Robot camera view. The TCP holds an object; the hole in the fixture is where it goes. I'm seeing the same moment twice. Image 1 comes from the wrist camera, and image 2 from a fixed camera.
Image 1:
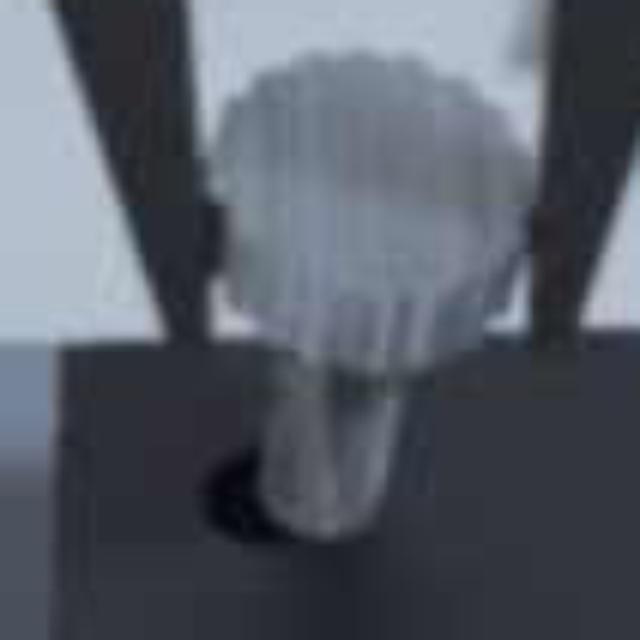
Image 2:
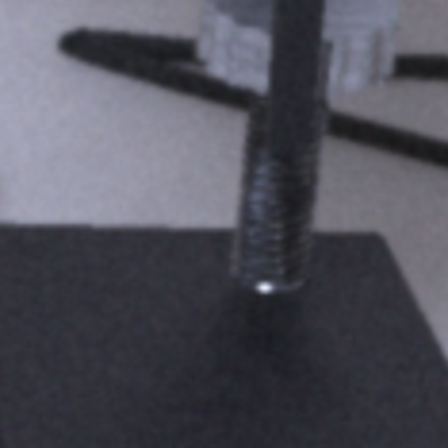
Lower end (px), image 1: (321, 492)
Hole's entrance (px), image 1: (261, 496)
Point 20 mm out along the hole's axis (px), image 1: (249, 294)
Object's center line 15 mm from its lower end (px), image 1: (345, 343)
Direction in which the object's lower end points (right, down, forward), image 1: [-0.14, 0.46, 0.88]
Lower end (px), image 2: (268, 275)
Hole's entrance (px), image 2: (269, 275)
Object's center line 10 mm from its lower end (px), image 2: (279, 184)
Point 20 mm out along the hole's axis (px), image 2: (287, 84)
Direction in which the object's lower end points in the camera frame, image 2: [-0.07, 0.86, 0.51]
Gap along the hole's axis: 1.5 mm
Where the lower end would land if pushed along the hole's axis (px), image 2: (267, 289)
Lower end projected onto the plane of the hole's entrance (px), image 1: (321, 505)
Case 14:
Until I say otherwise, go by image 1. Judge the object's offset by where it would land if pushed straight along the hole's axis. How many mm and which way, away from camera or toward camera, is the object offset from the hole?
0.9 mm toward the camera.
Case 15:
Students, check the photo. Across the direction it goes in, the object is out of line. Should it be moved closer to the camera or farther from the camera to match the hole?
Farther
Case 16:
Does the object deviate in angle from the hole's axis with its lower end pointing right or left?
Left
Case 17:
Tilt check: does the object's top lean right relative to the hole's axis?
Yes
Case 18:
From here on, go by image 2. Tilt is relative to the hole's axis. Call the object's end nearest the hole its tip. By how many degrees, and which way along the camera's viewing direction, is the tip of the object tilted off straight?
7° away from the camera
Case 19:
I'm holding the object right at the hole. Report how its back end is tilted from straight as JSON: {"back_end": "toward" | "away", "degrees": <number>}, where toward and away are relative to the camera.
{"back_end": "toward", "degrees": 7}
